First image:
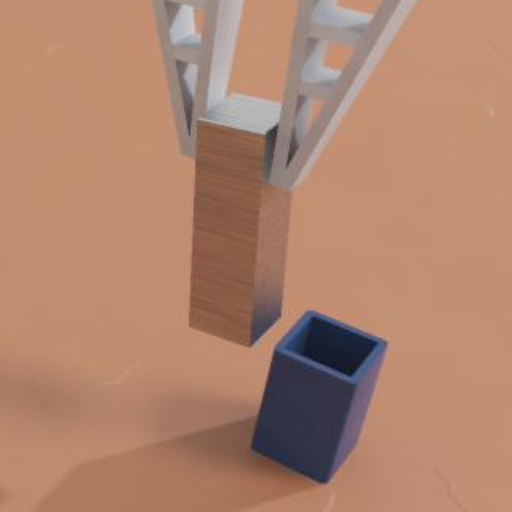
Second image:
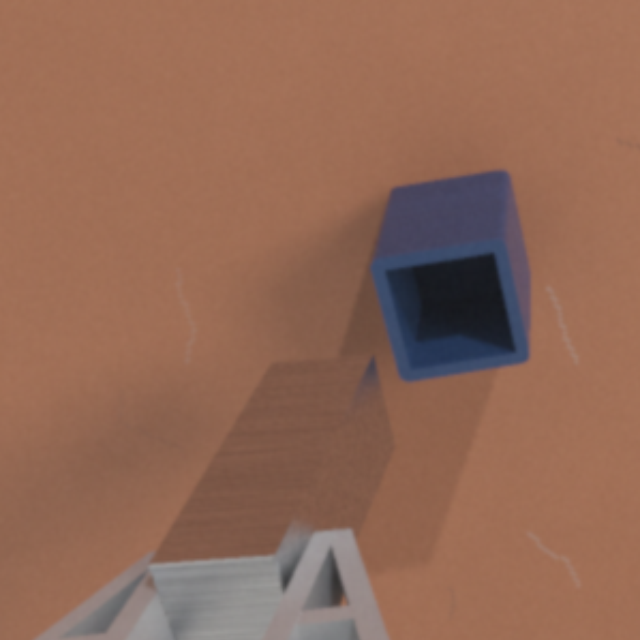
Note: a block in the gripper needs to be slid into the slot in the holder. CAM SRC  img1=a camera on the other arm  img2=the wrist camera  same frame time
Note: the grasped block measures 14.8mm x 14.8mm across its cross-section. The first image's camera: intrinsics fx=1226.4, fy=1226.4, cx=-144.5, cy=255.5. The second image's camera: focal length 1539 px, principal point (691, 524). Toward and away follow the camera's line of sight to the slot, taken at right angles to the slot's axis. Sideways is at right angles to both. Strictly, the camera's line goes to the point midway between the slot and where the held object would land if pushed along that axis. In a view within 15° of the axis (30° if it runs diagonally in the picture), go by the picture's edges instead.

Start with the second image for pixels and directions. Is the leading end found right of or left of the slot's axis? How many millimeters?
14 mm left
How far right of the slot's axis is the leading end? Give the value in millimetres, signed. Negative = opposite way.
-14
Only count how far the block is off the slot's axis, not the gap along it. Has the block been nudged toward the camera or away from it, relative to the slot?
Away from it
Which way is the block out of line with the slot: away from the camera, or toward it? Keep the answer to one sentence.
It is out of line away from the camera.
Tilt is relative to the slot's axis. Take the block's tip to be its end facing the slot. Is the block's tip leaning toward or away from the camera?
It's leaning toward the camera.
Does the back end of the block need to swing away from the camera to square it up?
No
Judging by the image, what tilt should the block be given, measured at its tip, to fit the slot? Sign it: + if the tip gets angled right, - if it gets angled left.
-6°
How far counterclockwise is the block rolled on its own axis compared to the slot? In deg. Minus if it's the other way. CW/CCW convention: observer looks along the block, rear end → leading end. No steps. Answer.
-2
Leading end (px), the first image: (234, 322)
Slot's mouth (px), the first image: (331, 345)
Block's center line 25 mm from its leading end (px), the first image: (241, 226)
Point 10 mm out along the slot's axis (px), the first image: (341, 310)
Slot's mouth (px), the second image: (451, 312)
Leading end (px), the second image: (334, 404)
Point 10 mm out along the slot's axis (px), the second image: (448, 341)
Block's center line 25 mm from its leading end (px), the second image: (289, 493)
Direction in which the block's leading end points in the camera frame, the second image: [0.04, -0.53, 0.85]
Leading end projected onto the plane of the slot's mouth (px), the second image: (337, 395)
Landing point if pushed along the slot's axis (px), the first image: (232, 332)
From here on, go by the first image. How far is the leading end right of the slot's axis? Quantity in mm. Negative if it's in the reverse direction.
-21
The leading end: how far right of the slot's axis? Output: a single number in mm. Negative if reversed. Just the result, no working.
-21
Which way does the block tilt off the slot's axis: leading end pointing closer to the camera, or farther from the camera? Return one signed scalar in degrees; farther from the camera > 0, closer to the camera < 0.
-2
